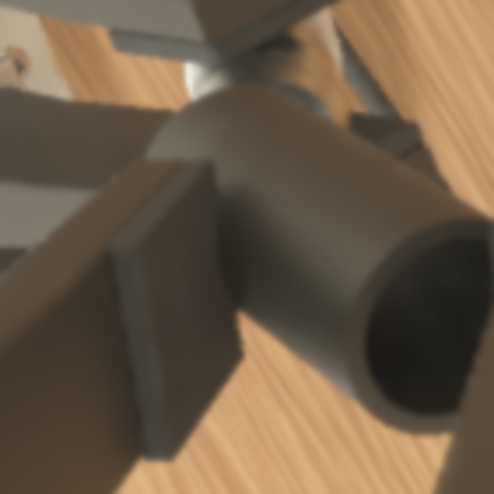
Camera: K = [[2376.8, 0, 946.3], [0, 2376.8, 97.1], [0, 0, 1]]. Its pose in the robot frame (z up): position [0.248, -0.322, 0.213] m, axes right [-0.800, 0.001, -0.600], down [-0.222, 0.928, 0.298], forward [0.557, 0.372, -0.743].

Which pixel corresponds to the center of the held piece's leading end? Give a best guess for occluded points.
(235, 178)

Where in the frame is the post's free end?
(275, 137)

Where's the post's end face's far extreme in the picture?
(282, 192)

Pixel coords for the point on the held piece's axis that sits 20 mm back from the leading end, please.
(344, 254)

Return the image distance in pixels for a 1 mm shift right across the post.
12.2

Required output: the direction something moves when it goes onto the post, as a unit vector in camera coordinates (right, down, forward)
[-0.31, -0.31, 0.90]

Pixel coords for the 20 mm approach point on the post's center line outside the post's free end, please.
(288, 221)

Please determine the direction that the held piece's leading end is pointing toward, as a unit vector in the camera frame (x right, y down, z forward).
[-0.63, -0.26, 0.73]

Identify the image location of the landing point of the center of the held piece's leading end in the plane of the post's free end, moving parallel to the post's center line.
(231, 144)

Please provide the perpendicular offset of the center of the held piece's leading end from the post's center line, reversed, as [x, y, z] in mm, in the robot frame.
[-2.1, -0.2, -2.9]

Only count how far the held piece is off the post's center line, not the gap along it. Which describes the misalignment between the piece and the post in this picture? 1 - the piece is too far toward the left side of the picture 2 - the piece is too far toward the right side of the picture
1

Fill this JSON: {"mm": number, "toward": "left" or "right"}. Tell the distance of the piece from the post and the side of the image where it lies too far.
{"mm": 4, "toward": "left"}

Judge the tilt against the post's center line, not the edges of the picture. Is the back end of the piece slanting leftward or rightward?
It slants rightward.

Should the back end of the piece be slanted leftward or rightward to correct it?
It should be slanted leftward.

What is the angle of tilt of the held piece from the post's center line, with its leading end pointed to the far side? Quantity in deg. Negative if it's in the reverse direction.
-1

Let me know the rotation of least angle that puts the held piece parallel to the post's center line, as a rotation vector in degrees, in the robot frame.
[0, 21, 1]

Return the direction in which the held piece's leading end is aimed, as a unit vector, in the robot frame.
[0.97, 0.03, -0.24]

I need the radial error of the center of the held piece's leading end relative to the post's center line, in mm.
4
